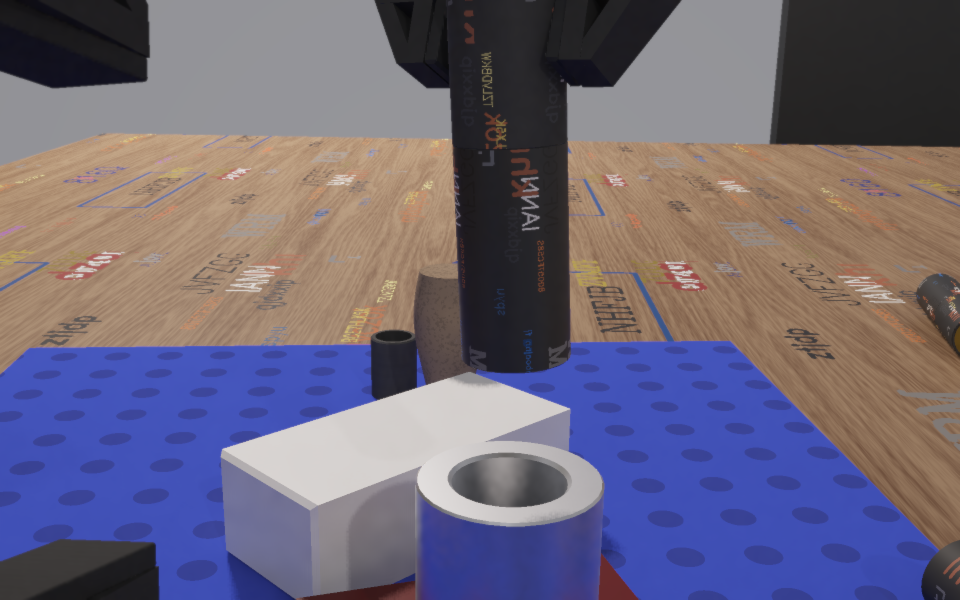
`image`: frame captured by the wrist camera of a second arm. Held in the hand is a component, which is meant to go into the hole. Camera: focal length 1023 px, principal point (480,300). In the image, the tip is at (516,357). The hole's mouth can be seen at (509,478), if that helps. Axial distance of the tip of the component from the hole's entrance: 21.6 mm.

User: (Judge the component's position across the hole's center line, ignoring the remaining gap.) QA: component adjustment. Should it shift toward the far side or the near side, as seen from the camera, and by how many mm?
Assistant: Near side, 1.1 mm
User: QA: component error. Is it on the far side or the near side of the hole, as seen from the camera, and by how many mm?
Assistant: Far side, 1.1 mm
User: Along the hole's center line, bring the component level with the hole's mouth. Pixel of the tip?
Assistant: (513,475)
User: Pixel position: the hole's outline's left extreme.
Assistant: (451,476)
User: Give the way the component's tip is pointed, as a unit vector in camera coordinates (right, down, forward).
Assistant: [0.04, 0.97, 0.26]
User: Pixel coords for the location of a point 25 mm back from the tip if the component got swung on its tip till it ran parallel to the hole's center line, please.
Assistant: (519,209)
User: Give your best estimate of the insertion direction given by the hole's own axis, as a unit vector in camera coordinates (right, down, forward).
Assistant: [-0.01, 0.96, 0.27]
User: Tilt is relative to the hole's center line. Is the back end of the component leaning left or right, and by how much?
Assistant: Left, 3°
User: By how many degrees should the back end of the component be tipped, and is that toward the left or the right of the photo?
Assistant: 3°, toward the right.
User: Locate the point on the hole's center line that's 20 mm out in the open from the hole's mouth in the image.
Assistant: (512,368)
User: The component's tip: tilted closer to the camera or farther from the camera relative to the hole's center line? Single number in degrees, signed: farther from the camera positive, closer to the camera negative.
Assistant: -1
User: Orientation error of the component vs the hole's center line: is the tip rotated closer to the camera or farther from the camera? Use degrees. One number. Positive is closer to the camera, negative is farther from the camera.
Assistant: 1
